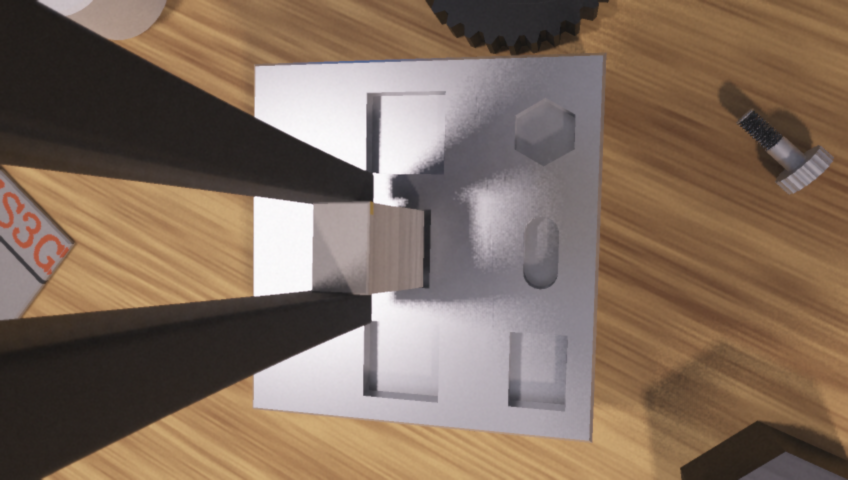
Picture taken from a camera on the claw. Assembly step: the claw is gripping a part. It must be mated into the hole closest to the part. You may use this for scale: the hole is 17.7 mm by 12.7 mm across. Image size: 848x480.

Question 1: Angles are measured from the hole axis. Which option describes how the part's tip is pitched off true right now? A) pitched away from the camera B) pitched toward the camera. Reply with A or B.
B
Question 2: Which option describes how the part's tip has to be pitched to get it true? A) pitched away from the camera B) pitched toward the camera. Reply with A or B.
A
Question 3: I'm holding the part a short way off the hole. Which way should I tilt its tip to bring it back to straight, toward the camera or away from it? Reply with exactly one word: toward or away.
away
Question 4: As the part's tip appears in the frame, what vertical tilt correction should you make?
Tip tilted up
